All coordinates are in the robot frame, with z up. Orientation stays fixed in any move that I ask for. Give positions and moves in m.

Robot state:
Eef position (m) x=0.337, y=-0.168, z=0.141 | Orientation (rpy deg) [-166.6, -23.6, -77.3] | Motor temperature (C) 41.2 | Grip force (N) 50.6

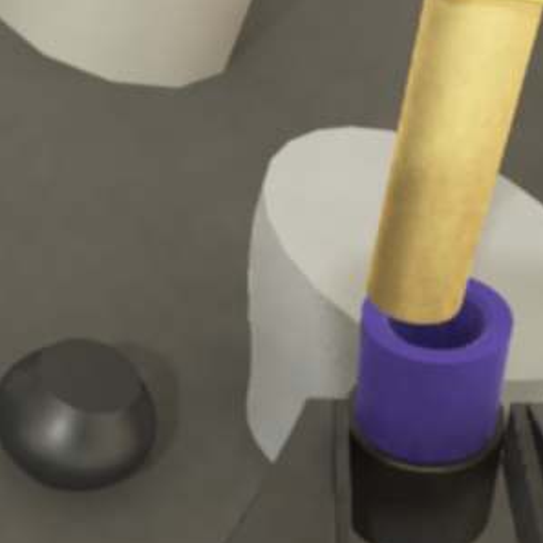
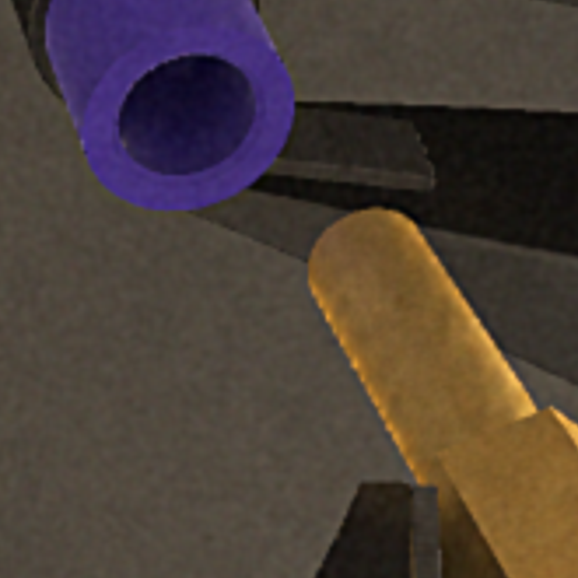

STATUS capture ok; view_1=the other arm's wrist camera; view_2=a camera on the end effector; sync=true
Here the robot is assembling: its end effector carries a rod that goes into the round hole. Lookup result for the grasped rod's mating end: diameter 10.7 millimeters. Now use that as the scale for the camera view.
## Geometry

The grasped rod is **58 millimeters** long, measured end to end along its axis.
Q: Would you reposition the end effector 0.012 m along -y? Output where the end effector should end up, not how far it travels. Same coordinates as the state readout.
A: x=0.337, y=-0.180, z=0.141
